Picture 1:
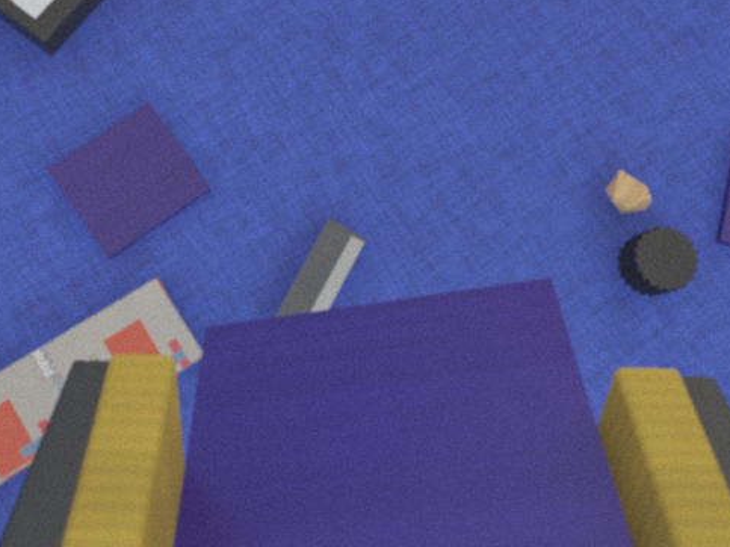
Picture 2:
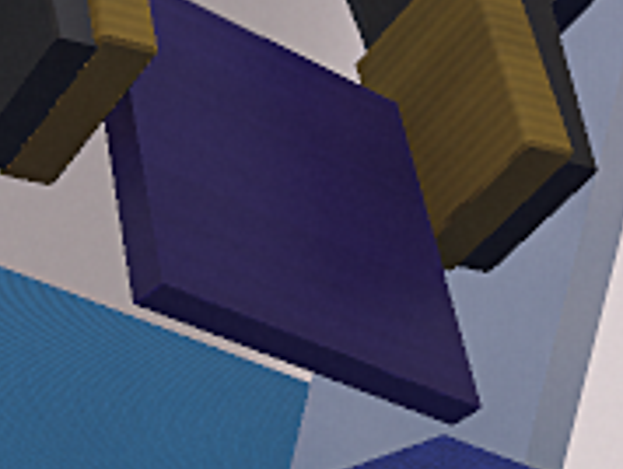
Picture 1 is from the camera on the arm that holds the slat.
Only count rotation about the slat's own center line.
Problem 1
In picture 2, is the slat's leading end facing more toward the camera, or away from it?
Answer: toward

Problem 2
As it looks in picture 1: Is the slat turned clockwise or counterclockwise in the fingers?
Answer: counterclockwise
